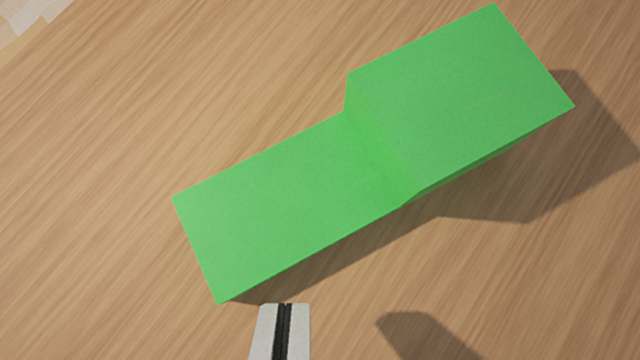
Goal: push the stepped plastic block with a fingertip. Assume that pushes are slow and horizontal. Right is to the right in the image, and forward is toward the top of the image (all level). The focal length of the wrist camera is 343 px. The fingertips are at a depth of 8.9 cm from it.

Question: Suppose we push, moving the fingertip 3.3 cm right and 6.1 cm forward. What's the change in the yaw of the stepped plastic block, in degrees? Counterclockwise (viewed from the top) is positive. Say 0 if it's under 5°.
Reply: 0

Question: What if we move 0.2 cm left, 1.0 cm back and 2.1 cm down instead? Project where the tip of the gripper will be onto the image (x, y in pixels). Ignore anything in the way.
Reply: [286, 333]

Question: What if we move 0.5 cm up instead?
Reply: [285, 311]

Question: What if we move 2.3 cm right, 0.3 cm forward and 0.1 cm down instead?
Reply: [373, 297]

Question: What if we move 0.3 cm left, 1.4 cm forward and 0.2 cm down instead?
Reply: [277, 254]

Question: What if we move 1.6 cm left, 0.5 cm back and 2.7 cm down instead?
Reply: [246, 314]

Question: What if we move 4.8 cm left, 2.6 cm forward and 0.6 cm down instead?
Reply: [129, 213]
